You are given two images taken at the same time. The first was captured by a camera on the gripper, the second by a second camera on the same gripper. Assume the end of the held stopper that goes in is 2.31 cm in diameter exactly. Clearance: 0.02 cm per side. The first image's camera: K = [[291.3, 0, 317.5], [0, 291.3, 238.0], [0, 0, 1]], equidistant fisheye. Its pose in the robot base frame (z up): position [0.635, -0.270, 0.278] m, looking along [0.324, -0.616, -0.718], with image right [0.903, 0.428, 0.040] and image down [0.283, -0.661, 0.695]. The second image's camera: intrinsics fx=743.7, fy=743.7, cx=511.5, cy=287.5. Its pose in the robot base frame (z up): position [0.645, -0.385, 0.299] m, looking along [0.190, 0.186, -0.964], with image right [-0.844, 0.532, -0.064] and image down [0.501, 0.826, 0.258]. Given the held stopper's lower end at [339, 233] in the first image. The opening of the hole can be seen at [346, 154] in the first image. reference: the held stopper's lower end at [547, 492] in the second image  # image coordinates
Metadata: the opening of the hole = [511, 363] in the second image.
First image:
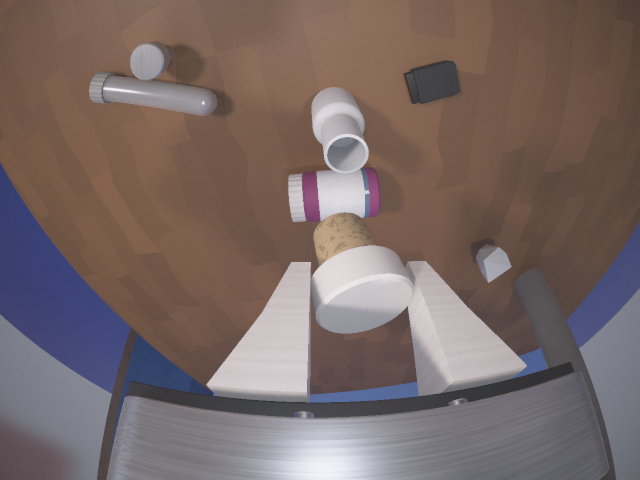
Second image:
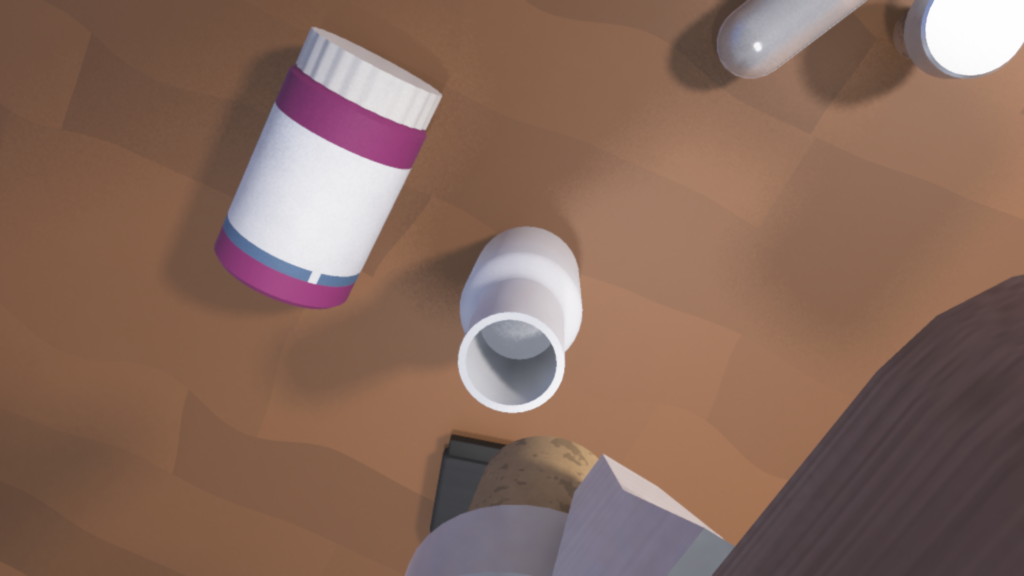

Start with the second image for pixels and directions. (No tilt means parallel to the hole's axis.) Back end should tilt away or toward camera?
toward
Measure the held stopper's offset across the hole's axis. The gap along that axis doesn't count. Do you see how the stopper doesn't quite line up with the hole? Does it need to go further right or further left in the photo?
It needs to go further left.
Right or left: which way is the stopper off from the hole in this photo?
It's off to the right.
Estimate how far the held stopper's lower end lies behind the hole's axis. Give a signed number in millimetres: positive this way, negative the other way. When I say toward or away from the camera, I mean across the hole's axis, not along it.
-8.2
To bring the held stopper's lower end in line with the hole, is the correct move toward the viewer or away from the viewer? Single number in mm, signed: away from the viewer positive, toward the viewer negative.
8.2
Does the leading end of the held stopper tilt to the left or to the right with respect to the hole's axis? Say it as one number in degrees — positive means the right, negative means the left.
4
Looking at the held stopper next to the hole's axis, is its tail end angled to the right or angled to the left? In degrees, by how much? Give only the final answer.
left, 4°
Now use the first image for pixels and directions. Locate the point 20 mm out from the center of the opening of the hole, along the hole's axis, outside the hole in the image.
[350, 171]
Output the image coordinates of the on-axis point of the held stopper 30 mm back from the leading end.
[362, 295]
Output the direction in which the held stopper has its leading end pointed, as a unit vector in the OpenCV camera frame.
[-0.19, -0.68, 0.70]
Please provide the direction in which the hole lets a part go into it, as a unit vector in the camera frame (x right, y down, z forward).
[-0.04, -0.69, 0.72]
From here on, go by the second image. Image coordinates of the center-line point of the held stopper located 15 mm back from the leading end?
[536, 561]
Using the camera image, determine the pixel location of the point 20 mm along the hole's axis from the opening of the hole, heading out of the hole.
[505, 394]
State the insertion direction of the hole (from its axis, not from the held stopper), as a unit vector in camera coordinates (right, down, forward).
[0.06, -0.26, 0.96]
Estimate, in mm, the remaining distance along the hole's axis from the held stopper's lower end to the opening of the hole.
74.9 mm
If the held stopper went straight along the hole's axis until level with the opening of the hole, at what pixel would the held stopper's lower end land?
[553, 337]
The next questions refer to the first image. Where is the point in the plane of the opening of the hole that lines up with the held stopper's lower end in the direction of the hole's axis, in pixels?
[327, 147]
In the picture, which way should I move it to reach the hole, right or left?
right
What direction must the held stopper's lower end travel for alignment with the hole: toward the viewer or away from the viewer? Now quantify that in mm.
away, 7.5 mm
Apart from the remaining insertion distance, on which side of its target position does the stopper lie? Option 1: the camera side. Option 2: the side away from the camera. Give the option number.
1
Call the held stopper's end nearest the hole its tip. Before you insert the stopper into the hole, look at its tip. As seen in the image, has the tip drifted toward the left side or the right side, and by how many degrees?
The left side, 9 degrees
